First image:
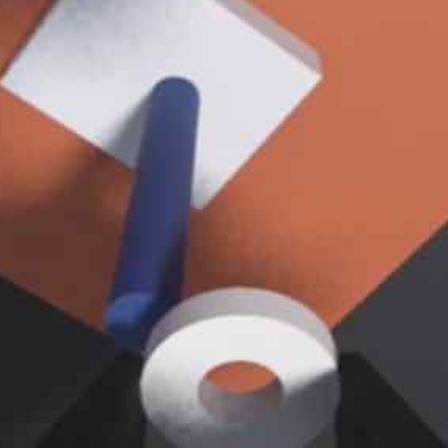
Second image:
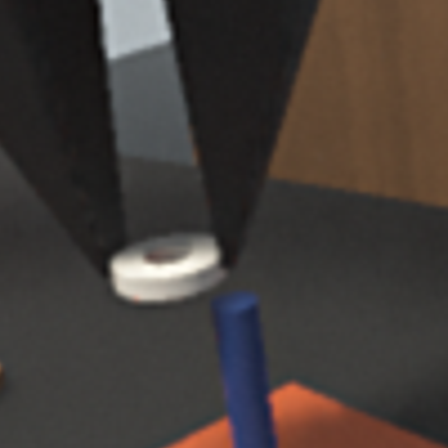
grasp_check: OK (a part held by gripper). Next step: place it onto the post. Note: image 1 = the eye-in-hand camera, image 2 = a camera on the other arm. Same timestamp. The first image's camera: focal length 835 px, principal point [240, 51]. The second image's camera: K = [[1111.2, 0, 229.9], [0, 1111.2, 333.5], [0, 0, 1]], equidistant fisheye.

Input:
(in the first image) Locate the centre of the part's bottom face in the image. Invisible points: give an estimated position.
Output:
[240, 361]
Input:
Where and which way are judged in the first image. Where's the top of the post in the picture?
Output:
[141, 322]
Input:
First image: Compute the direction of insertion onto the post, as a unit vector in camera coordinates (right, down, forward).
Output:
[0.00, -0.42, 0.91]
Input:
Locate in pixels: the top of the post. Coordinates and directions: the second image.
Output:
[233, 301]
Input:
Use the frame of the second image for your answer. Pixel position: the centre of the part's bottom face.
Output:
[172, 277]
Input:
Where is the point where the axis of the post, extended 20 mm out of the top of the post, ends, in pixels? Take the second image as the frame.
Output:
[218, 201]
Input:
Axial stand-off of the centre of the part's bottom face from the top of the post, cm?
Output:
0.50 cm
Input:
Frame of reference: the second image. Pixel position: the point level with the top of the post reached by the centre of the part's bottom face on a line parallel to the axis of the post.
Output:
[176, 301]
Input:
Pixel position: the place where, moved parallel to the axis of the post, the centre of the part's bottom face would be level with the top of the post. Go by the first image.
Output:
[240, 328]
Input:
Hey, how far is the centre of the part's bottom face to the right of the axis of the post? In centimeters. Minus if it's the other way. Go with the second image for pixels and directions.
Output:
-1.08
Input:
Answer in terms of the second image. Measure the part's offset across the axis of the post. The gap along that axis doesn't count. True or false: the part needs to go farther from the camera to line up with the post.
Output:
False
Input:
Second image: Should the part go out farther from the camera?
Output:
No
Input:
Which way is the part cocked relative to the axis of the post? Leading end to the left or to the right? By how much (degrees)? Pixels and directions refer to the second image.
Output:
0°
